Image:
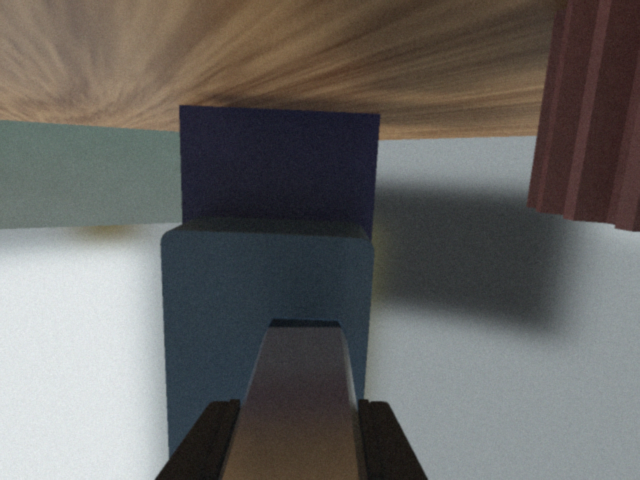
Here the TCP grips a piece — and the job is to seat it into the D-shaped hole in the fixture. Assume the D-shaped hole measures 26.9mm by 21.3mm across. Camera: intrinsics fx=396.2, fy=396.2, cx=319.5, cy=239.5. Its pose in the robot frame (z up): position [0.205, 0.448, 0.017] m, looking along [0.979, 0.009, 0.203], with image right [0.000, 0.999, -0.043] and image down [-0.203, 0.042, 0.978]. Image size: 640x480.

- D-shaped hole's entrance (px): (304, 342)
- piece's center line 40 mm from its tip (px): (297, 444)
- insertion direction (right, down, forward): [0.00, -0.20, 0.98]
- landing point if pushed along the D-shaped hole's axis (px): (306, 329)
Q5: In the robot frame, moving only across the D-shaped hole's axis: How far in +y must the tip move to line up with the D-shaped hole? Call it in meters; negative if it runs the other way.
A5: -0.0004
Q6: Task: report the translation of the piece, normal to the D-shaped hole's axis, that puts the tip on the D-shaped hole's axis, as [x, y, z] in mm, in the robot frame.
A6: [0.0, -0.4, 4.7]
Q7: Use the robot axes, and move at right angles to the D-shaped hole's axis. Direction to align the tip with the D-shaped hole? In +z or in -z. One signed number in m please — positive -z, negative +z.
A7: -0.0047
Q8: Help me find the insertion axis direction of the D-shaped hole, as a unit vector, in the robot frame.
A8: [1.00, 0.00, 0.00]
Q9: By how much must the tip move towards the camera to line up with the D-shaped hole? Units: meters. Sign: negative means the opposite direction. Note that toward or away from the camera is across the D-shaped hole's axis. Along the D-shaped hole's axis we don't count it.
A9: -0.0047
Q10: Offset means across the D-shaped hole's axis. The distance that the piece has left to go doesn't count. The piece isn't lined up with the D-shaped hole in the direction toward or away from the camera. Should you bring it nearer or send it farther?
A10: Farther
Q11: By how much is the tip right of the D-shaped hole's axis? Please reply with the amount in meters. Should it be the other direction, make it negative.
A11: 0.0002
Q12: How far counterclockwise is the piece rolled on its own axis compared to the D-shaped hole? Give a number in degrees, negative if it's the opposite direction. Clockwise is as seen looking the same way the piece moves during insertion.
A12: 2.5
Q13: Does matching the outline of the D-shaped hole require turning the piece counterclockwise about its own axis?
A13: no
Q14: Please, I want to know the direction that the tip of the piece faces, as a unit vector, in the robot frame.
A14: [1.00, 0.00, 0.00]
